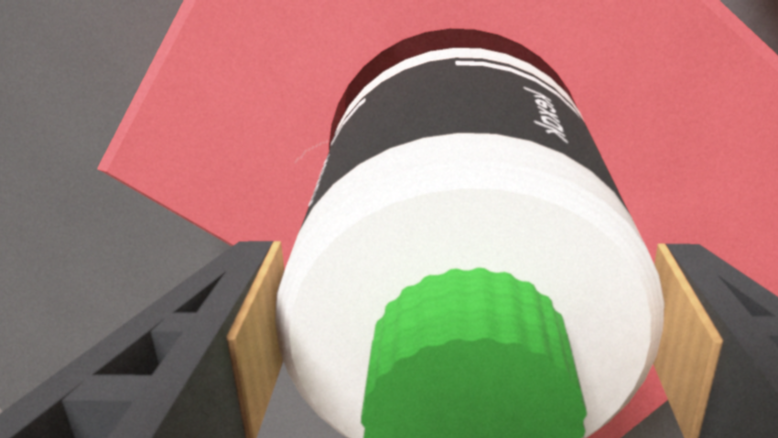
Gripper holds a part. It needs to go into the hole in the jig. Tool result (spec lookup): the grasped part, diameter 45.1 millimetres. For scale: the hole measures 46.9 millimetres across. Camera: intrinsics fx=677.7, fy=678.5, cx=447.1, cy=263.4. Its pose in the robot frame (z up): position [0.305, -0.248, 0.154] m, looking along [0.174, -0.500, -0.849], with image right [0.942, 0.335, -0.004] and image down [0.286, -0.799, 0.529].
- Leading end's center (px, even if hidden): (461, 177)
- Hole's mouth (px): (456, 159)
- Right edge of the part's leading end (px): (580, 174)
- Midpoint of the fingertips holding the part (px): (468, 290)
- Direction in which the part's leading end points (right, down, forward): [0.00, -0.53, 0.85]
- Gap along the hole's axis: 8 mm
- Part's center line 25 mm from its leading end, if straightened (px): (464, 252)
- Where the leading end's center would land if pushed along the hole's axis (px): (460, 158)
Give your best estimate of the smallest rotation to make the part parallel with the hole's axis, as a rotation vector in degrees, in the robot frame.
[0, 0, 0]
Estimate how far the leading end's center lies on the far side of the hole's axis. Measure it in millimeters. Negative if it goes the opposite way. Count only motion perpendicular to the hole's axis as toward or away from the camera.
0
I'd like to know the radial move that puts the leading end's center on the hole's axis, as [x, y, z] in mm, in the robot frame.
[-0.7, -0.5, 0.0]
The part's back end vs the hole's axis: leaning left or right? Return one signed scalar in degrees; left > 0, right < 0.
0
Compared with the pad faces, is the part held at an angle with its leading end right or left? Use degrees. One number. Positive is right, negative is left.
0
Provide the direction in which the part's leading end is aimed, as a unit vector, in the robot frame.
[-0.01, 0.00, -1.00]
